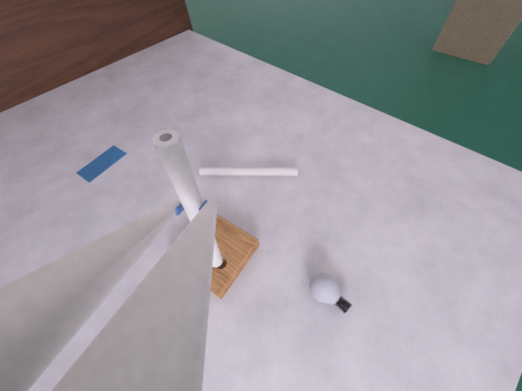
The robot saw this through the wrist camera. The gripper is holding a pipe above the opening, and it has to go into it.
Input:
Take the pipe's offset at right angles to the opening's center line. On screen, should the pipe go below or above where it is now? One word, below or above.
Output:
above
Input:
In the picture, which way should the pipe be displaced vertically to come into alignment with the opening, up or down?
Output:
Up
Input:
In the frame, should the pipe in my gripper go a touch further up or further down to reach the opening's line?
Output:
up
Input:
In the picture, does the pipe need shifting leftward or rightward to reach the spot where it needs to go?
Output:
It needs shifting leftward.
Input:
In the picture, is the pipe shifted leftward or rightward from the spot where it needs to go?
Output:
It's shifted rightward.
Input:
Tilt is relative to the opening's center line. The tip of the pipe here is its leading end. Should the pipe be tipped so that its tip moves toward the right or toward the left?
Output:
Its tip should move toward the right.
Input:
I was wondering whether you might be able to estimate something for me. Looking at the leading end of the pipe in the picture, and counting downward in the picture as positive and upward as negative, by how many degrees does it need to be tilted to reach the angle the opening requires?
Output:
-3°
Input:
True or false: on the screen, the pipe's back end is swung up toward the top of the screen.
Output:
True
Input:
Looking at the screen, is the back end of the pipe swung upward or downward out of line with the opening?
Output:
upward
